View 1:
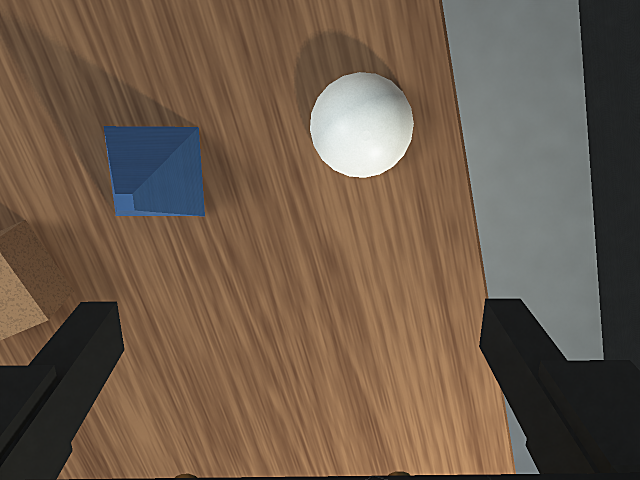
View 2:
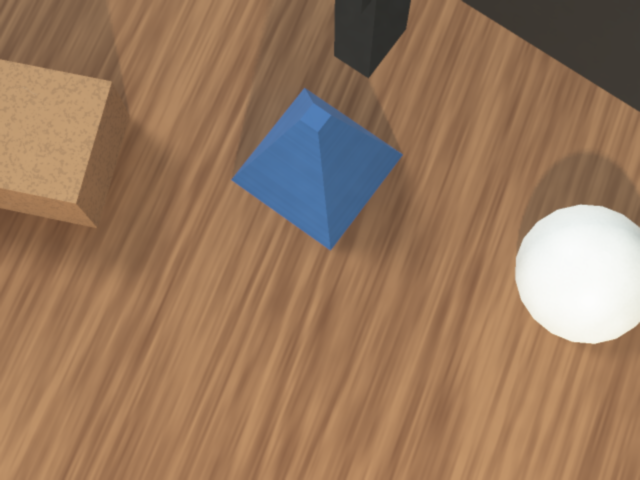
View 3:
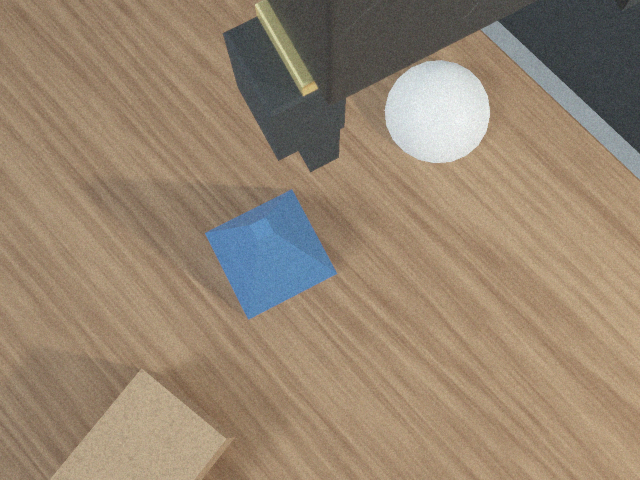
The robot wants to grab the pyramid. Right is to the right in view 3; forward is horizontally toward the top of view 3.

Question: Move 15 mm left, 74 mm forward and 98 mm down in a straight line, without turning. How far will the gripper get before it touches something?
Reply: All the way
